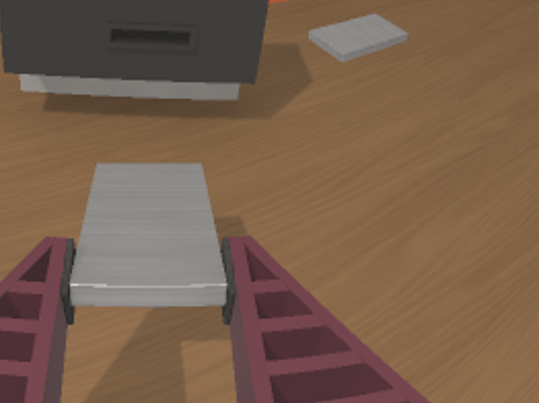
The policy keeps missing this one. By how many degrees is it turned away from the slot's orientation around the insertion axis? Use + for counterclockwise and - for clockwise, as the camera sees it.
3°

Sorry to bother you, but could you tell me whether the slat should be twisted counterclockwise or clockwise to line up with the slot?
Clockwise

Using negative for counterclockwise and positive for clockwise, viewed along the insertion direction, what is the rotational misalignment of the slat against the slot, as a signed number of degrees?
-3°

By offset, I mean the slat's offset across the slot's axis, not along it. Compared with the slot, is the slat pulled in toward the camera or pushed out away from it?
Pushed out

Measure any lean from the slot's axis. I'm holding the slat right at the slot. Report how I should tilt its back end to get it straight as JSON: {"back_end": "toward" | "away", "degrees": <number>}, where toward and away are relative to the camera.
{"back_end": "away", "degrees": 19}
